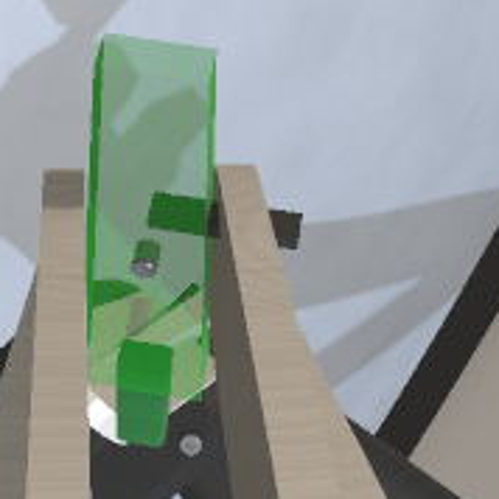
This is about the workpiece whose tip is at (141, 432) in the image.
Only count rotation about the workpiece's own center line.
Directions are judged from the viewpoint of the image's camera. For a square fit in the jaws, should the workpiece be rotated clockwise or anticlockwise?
anticlockwise
